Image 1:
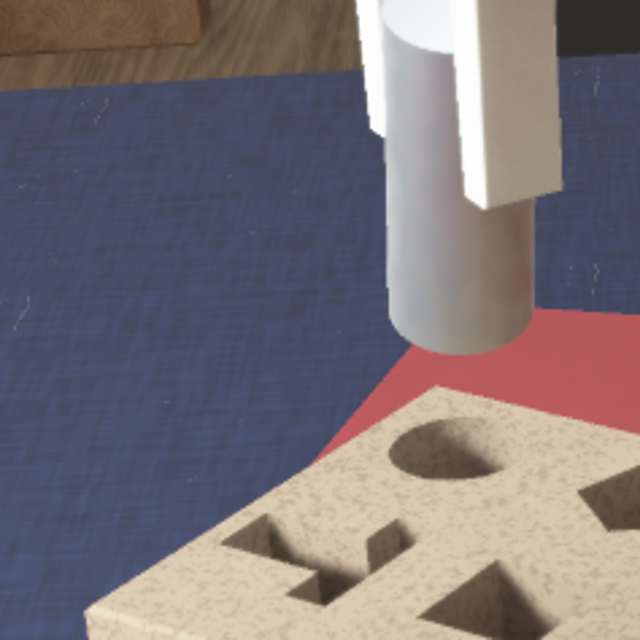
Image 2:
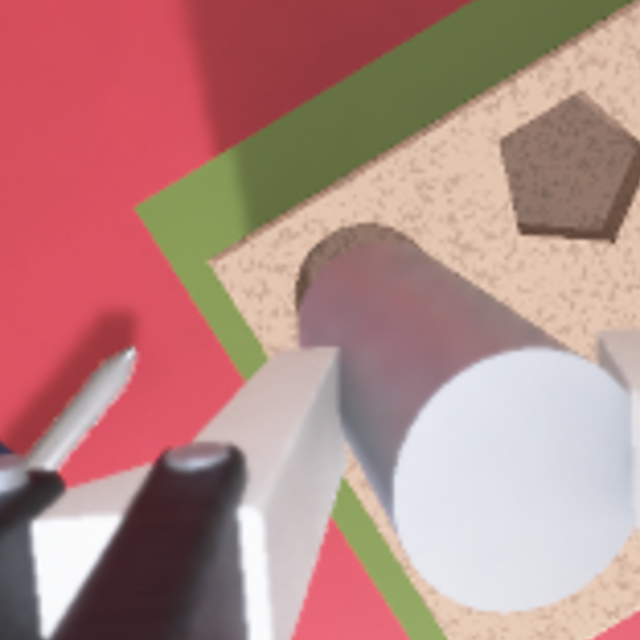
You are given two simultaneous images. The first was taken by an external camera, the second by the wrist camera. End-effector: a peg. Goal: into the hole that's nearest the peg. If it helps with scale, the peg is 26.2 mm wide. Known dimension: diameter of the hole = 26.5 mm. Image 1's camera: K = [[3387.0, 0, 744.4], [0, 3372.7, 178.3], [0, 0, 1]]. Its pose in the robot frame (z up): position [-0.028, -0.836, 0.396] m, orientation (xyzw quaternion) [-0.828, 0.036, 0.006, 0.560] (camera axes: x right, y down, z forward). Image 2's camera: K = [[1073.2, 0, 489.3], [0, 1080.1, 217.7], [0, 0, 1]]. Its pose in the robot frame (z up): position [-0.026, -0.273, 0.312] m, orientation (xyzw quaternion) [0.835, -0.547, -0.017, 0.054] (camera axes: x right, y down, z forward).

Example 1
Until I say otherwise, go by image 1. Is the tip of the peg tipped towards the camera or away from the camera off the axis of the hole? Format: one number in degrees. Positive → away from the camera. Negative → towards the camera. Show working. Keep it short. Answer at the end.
If it were straight, the peg would be seen about 66° from end-on
It's seen about 51° from end-on
Its rear end leans 66 - 51 = 15° towards the camera, so its tip points away from the camera
Answer: 15
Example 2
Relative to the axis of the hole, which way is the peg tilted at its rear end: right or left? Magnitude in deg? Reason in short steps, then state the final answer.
Tip at (461, 308)
30 mm back along its center line: (460, 176)
If it were straight, that would be at (447, 154)
The difference has a component of 11.0 px right
At about 5.7 px/mm, that's 11.0 / 5.7 = 1.9 mm
Its rear end leans asin(1.9 / 30) = 4° that way, so its tip points left
Answer: right, 4°
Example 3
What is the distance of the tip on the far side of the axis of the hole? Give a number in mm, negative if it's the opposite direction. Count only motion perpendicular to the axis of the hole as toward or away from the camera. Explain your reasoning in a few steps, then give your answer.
Tip at (461, 308), hole at (460, 447)
Gap along the axis ≈ 29.9 mm
Pushed straight in, it lands at (474, 456)
Its miss has a component of 9.8 px towards the camera
Scale that way ≈ 2.4 px/mm
Offset = 9.8 / 2.4 = 4.1 mm
Answer: -4.1
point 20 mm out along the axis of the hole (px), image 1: (451, 349)
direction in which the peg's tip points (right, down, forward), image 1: [-0.05, 0.80, 0.60]
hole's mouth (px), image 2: (367, 296)
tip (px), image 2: (382, 325)
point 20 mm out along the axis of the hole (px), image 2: (357, 318)
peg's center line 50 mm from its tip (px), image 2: (478, 430)
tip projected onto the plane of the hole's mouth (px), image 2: (393, 291)
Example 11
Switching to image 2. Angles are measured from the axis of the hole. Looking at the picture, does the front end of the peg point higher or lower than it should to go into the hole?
higher
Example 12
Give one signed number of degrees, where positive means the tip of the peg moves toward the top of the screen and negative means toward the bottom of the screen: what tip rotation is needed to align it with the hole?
-2
